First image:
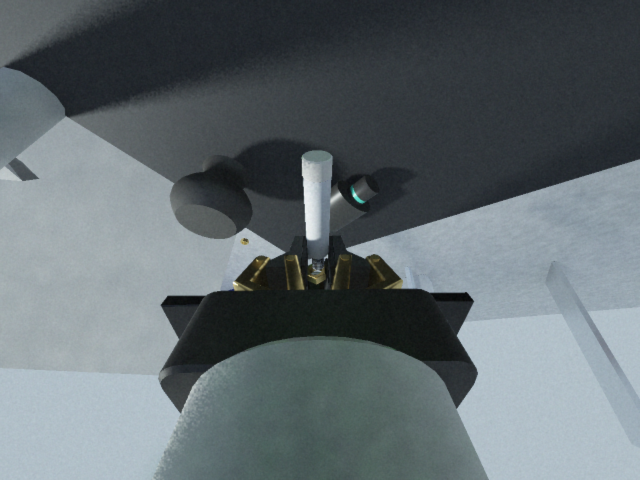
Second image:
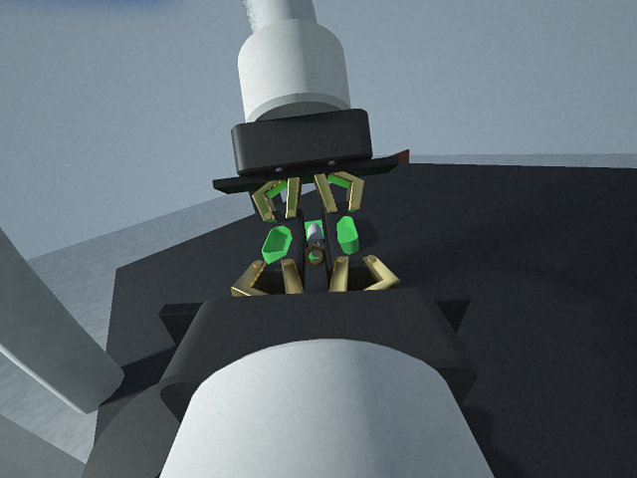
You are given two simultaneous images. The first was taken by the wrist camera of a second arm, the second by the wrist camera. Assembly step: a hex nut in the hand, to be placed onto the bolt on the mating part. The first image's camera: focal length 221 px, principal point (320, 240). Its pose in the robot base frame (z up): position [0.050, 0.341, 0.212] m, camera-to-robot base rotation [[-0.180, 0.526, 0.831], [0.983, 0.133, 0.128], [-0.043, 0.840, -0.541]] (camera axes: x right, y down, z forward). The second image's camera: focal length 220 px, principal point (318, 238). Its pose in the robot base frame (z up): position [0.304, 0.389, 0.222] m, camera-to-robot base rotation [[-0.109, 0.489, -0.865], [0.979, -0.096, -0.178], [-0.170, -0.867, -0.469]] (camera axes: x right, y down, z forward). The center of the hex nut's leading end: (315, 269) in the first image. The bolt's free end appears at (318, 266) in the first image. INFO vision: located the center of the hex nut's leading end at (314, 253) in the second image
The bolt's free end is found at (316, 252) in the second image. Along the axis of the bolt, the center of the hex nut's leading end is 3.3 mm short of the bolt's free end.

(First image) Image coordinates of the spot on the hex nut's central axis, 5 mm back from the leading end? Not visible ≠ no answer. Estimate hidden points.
(316, 273)

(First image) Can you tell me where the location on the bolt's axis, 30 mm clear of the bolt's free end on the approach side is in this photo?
(318, 291)

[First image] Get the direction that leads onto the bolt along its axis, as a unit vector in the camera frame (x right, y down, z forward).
[0.00, -0.73, -0.68]

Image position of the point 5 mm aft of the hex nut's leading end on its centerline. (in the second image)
(315, 256)

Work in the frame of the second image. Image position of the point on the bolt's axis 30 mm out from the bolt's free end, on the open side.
(318, 269)

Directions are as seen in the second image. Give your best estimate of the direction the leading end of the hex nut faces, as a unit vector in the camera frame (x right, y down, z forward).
[-0.16, -0.24, 0.96]

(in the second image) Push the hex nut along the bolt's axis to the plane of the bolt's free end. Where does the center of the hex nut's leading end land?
(314, 252)

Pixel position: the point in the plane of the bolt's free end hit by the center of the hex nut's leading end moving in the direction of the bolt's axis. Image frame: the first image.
(315, 266)

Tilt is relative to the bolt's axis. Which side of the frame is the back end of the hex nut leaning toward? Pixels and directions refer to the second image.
Right

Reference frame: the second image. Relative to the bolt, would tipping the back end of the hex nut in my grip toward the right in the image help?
No

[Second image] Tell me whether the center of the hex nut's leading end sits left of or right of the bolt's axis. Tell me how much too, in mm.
Left, 1.7 mm

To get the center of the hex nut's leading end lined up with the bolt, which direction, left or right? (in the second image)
Right

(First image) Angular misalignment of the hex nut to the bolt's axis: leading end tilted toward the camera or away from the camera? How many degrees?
Toward, 1°
